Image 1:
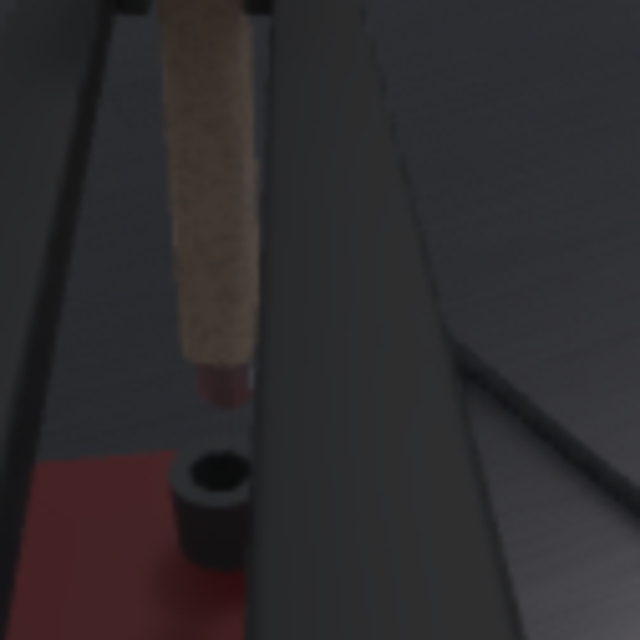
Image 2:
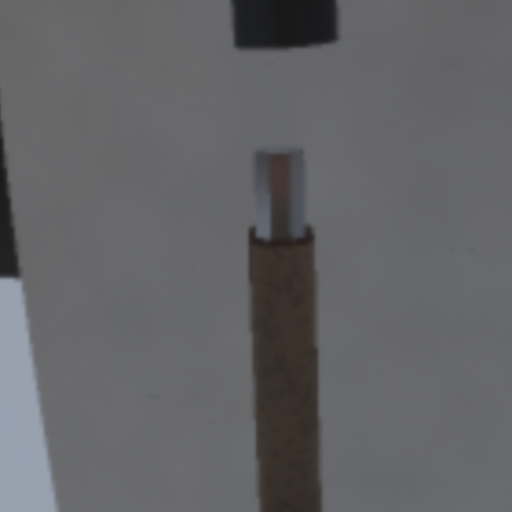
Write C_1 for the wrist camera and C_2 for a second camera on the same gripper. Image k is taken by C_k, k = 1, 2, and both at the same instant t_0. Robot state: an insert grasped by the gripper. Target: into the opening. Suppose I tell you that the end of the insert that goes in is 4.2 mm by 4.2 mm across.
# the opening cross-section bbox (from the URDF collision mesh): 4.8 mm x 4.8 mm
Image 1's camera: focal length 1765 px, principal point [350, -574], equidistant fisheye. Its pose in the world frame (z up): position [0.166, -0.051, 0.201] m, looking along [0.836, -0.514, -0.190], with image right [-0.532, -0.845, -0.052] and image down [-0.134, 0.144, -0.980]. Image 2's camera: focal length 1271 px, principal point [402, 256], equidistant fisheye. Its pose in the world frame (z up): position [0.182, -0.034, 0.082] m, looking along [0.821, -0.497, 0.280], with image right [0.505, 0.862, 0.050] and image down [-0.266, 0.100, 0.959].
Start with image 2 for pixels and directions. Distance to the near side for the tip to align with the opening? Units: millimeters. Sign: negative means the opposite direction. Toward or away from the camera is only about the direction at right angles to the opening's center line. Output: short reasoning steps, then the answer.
Image 2: tip at [278, 149], opening at [286, 42]
Image 1: tip at [226, 391], opening at [220, 470]
Let g be the gap along the axis, d the offset away from image 2's camera, and s the offset to the right in image 2
s ≈ -1.3 mm
In image 2 it looks 8.9 mm out along the axis: 0.99 g - 0.11 d = 8.9
In image 1 it looks 6.5 mm out along the axis: 0.72 g + 0.68 d + 0.15 s = 6.5
Solving: g = 9.0 mm, d = 0.3 mm
Answer: 0.3

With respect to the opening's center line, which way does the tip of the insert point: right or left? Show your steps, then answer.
Tip at [278, 149]
30 mm back along its center line: [289, 480]
If it were straight, that would be at [305, 473]
The difference has a component of 16.5 px left
At about 11.01 px/mm, that's 16.5 / 11.01 = 1.5 mm
Its back end leans asin(1.5 / 30) = 3° that way, so its tip points right
Answer: Right

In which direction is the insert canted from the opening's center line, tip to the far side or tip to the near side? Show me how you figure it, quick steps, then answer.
Tip at [278, 149]
30 mm back along its center line: [289, 480]
If it were straight, that would be at [305, 473]
The difference has a component of 6.1 px to the near side
At about 4.79 px/mm, that's 6.1 / 4.79 = 1.3 mm
Its back end leans asin(1.3 / 30) = 2° that way, so its tip points to the far side
Answer: Far side
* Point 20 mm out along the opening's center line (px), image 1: [196, 290]
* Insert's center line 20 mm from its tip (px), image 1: [214, 203]
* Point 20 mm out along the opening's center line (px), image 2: [303, 274]
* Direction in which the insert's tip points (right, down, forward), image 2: [-0.01, -0.97, -0.23]
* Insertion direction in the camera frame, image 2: [-0.05, -0.96, -0.28]
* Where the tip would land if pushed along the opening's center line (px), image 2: [271, 43]
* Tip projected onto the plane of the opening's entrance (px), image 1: [235, 468]
